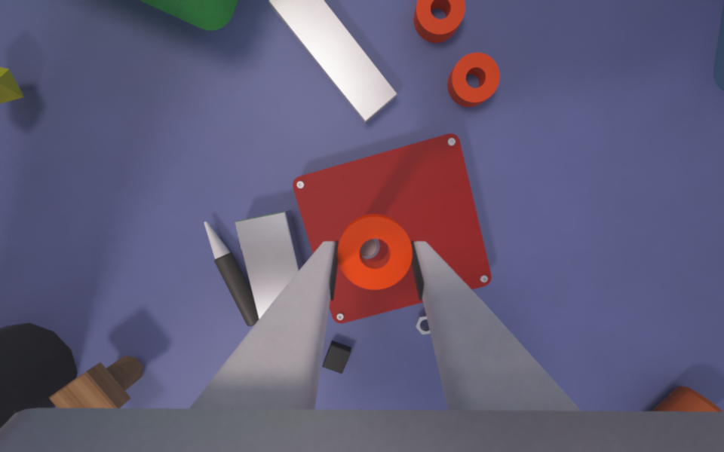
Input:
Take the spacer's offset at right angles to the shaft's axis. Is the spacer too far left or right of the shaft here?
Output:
right
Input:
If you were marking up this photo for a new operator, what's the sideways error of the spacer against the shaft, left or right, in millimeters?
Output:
Right, 3 mm
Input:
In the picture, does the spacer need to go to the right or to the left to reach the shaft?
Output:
It needs to go to the left.
